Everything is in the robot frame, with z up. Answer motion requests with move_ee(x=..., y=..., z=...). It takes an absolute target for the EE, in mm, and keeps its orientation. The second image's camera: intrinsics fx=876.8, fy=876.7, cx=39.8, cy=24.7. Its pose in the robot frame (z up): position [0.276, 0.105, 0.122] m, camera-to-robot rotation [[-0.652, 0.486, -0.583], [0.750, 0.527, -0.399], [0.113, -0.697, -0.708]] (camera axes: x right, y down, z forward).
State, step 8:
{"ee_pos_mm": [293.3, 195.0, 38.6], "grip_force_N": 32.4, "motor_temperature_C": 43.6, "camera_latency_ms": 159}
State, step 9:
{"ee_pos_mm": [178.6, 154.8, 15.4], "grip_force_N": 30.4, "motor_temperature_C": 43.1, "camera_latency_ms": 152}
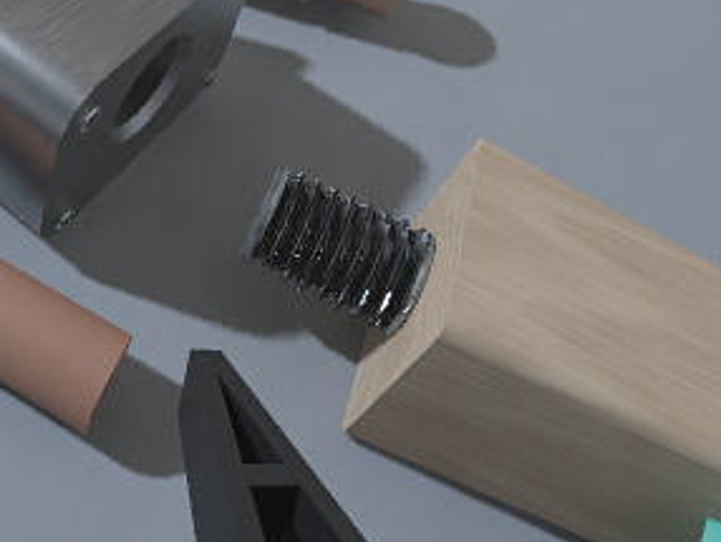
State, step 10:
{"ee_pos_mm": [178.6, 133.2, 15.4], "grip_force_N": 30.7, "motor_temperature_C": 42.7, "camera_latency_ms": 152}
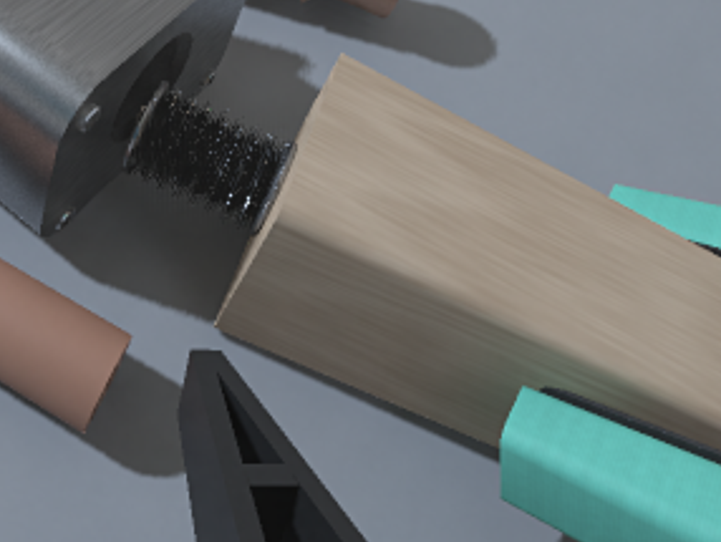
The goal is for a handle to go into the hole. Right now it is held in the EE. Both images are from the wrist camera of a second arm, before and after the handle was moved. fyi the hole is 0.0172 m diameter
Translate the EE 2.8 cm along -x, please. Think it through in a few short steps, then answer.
Now at [178.6, 133.2, 15.4]
Move by [-28.0, 0.0, 0.0]
x: 178.6 - 28.0 = 150.6
y: 133.2 + 0.0 = 133.2
z: 15.4 + 0.0 = 15.4
Answer: move_ee(x=150.6, y=133.2, z=15.4)
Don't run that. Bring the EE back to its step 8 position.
move_ee(x=293.3, y=195.0, z=38.6)
